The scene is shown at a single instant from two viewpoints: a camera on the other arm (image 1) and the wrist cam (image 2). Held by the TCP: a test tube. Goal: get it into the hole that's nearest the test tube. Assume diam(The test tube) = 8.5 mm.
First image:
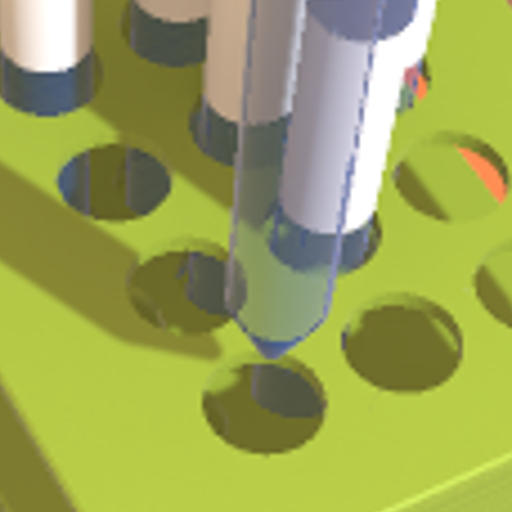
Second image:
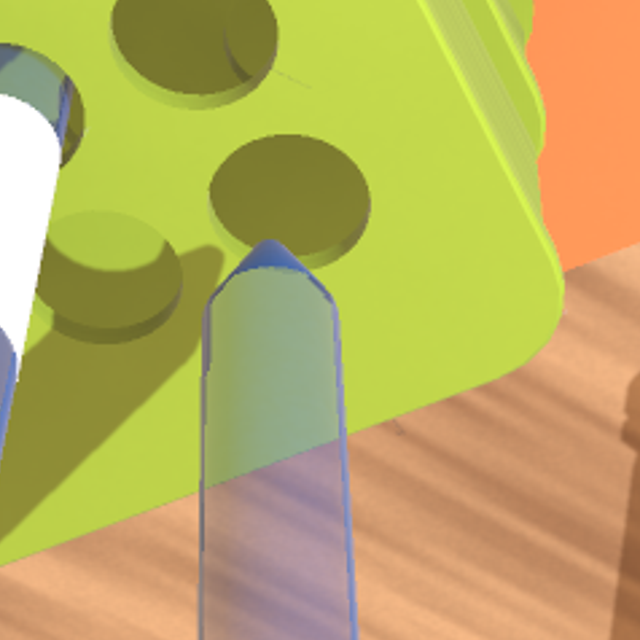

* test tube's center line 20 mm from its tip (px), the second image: x=273, y=449
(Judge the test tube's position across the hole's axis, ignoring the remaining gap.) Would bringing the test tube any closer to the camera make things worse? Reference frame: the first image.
No
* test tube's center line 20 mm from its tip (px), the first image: x=290, y=199
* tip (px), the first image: x=271, y=348
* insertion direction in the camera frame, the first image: [-0.03, 0.46, 0.89]
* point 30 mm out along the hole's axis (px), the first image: x=300, y=166
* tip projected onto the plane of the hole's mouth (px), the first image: x=265, y=390
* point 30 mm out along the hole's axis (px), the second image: x=274, y=486
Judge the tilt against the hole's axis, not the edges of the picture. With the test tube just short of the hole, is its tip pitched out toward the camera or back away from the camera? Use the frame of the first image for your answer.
Back away from the camera
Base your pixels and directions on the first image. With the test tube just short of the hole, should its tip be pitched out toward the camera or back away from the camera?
Out toward the camera
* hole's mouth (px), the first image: x=264, y=401
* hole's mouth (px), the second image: x=289, y=204
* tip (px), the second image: x=269, y=253
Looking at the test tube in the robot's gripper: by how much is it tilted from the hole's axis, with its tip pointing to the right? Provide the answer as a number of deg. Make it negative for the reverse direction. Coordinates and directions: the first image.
1
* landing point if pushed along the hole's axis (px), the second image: x=272, y=202
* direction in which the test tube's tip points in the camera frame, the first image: [-0.01, 0.42, 0.91]
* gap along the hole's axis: 6 mm
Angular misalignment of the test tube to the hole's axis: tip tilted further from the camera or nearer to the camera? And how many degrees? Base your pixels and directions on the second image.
1° nearer
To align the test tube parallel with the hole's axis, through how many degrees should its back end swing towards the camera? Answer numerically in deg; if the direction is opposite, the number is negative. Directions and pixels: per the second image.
1
